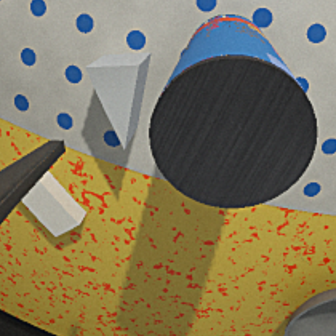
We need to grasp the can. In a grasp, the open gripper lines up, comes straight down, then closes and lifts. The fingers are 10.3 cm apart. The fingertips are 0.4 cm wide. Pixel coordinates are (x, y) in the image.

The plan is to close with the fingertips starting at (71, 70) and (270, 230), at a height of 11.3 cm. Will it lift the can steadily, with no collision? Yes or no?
No
